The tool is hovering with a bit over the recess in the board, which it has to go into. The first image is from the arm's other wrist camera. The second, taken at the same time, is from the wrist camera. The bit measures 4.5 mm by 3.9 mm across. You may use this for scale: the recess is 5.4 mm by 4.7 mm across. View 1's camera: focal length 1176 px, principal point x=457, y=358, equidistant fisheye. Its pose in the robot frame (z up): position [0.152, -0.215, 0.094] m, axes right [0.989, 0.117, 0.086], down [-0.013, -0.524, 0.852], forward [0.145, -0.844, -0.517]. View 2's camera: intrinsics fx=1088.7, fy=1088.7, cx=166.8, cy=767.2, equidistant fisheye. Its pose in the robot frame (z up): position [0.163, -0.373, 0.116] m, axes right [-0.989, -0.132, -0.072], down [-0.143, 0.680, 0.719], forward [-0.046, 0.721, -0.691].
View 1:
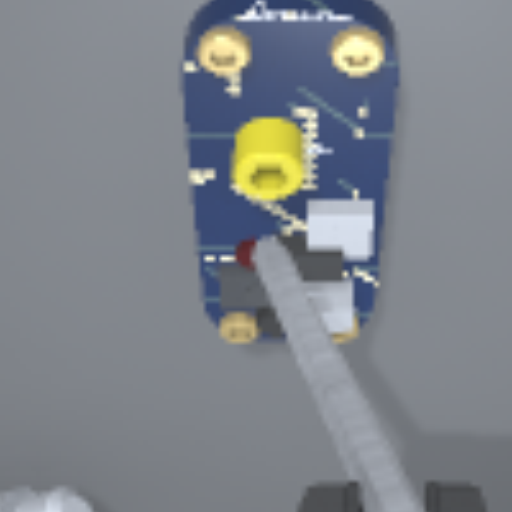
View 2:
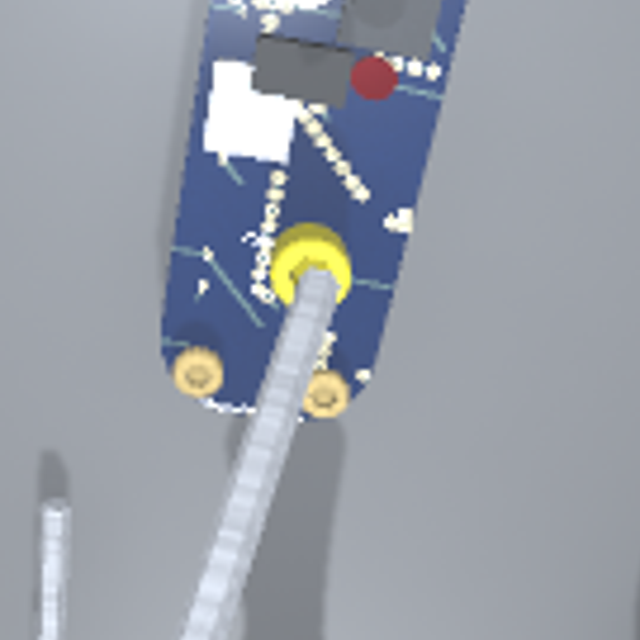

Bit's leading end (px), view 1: x=268, y=251
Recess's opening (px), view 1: x=268, y=178
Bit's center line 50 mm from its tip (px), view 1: x=367, y=454
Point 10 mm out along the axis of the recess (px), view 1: x=268, y=240
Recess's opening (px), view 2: x=311, y=277
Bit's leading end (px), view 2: x=321, y=279
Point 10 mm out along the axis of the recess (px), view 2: x=315, y=309
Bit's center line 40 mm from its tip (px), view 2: x=208, y=612
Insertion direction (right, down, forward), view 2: [0.07, -0.72, 0.69]
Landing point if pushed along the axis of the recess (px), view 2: x=317, y=251
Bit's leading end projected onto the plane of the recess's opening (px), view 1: x=269, y=194
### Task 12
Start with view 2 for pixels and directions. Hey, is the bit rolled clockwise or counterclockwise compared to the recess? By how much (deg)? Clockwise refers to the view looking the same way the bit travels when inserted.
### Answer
Unclear from this view: probably between 17.0° clockwise and 14.0° counterclockwise. A closer look or another angle would help.
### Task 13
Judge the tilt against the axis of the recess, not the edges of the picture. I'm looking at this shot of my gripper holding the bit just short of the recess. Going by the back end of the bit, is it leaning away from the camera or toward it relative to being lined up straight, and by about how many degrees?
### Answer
Away from the camera, 27.5°
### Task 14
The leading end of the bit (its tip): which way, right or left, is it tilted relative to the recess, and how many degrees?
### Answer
Right, 19.6°
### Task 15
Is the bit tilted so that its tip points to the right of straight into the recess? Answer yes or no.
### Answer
yes
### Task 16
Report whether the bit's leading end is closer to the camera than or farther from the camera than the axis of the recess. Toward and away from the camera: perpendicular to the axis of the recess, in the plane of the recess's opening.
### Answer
Closer
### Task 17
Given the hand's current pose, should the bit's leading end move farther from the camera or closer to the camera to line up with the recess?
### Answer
Farther
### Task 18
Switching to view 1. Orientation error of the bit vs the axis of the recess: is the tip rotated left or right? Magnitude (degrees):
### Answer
Left, 10.0°
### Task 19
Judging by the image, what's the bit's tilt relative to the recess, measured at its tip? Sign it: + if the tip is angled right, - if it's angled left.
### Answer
-10.0°
